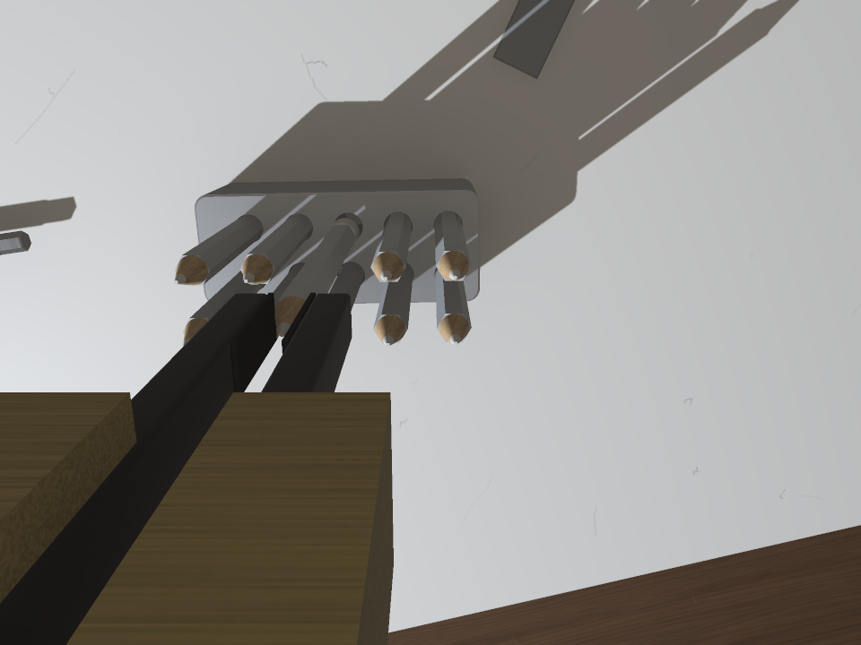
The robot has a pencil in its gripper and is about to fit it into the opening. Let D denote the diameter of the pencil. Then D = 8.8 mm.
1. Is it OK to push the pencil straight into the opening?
Yes. It's lined up and straight, so slide it straight in.
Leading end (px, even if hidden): (345, 231)
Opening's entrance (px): (348, 226)
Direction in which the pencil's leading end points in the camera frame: [0.00, -0.30, 0.95]
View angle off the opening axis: 11.9°
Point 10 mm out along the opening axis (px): (344, 232)
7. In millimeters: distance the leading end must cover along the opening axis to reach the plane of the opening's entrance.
Hard to tell when looking along the axis: about 0 to 21 mm. A side view would settle it.
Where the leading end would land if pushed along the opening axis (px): (348, 226)
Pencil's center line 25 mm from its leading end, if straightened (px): (335, 247)
